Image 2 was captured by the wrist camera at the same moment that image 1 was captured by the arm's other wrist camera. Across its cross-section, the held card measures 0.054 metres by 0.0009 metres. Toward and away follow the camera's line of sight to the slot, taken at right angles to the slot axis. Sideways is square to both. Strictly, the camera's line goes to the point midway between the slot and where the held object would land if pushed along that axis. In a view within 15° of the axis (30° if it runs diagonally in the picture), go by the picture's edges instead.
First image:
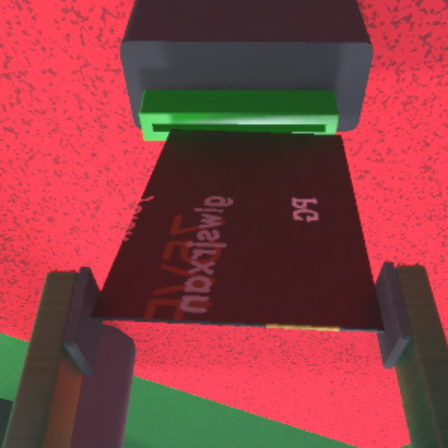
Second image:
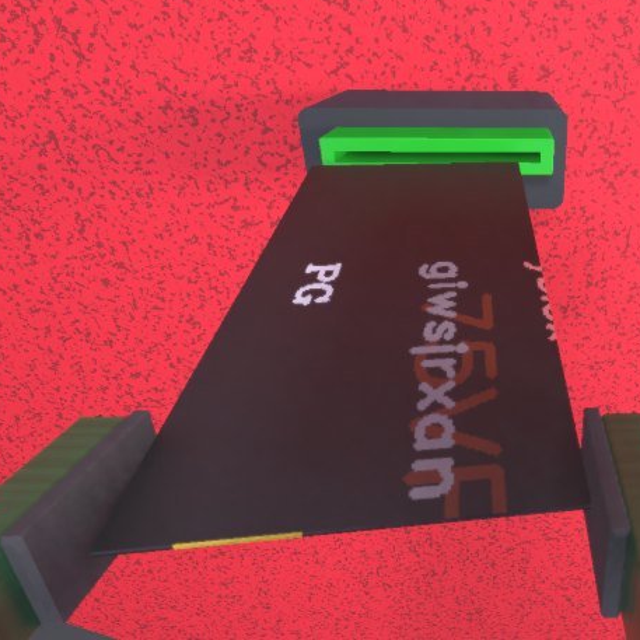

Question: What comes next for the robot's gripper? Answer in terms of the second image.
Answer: Tilt the held card's rear end 9 degrees left and 9 degrees closer to the camera, pivoting on its tip. Move the held card 4.0 mm right and 3.3 mm closer to the camera. Then push it straight in.
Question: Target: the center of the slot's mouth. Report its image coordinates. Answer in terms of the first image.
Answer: [239, 128]
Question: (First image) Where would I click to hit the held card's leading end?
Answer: [255, 132]
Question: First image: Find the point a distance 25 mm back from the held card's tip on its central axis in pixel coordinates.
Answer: [251, 169]
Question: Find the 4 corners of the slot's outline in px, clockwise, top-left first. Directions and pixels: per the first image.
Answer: [151, 123], [326, 124], [325, 132], [153, 131]
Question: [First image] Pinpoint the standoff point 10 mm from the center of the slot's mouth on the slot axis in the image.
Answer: [239, 147]
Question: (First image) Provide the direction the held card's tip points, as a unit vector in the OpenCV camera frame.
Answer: [0.05, -0.65, 0.76]
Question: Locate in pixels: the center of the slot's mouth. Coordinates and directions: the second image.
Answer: [438, 157]
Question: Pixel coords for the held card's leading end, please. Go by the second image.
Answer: [417, 164]
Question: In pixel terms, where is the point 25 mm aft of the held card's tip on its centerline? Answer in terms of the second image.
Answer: [408, 218]
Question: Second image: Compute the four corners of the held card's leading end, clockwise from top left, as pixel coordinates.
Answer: [317, 165], [513, 161], [513, 164], [318, 168]
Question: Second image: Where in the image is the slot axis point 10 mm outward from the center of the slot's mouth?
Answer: [433, 167]
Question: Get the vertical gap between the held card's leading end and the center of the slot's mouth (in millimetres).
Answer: 3.9
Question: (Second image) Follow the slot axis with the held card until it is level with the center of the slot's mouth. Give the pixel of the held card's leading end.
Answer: [419, 160]
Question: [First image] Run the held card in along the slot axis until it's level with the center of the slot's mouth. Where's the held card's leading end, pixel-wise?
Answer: [255, 125]
